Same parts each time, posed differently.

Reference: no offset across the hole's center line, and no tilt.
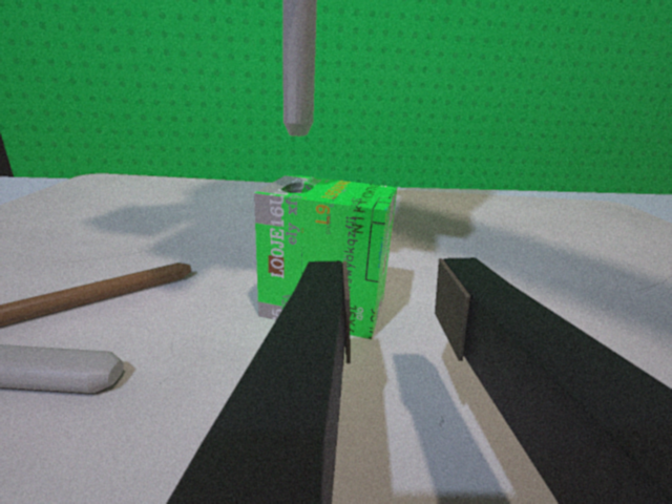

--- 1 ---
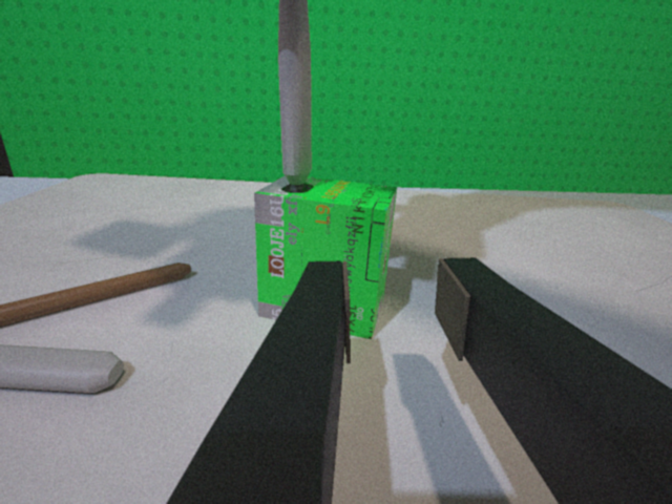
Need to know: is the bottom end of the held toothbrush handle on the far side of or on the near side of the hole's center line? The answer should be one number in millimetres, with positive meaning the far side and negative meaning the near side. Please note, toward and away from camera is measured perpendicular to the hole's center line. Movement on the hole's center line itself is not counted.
1.7

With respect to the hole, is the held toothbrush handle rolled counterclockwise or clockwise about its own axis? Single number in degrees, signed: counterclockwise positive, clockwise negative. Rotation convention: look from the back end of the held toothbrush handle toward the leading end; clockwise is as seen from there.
-2
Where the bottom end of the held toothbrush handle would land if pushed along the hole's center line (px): (297, 186)
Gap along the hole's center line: 1.7 mm

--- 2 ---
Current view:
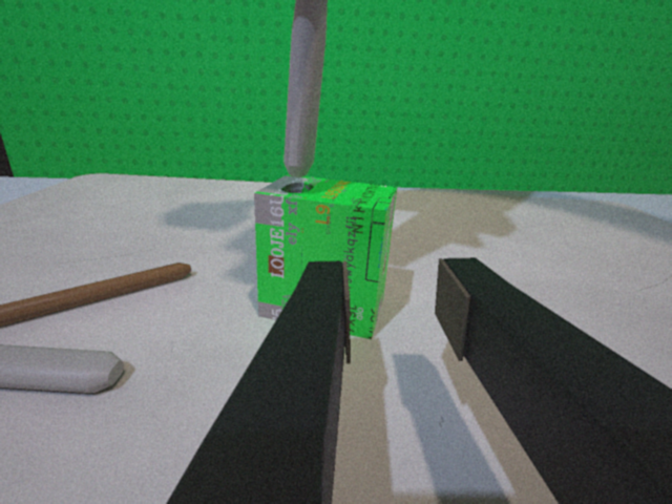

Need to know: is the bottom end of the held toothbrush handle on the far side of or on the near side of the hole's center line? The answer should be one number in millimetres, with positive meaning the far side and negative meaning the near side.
-5.8

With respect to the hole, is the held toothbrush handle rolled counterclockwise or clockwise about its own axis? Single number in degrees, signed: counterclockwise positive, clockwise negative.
0
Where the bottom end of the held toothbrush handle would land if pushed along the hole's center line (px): (297, 192)
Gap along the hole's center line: 6.1 mm
